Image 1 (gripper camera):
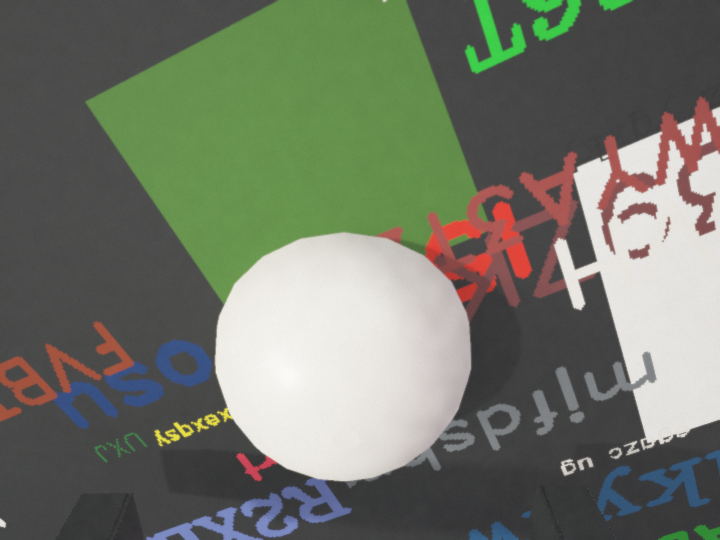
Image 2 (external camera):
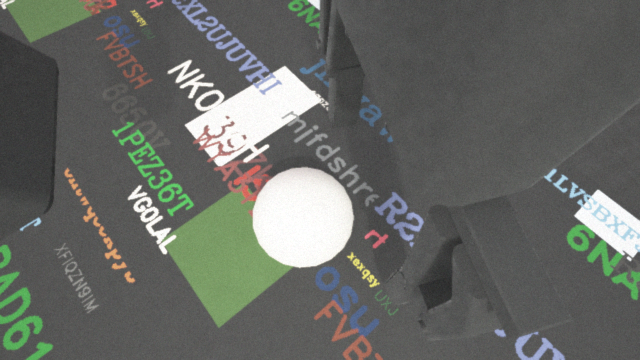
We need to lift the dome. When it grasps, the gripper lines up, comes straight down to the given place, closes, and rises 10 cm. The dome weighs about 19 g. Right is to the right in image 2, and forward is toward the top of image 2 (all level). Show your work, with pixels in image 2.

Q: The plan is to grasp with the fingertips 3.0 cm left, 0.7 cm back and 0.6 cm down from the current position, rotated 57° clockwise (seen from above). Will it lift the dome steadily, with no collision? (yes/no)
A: Open fingertips: (243, 273) and (359, 158)
Their height above the table: 0.7 cm
Way in: clear.
The fingers overlap it by 1.8 cm from their tips.
Width at the pads: 4.7 cm
Once gripped, the pads press on it about 15° from head-on.
Weight: about 19 g
Center of mass: (302, 210), 0.1 cm horizontally from the middle of where it's gripped
The pads can hold that.
Answer: yes
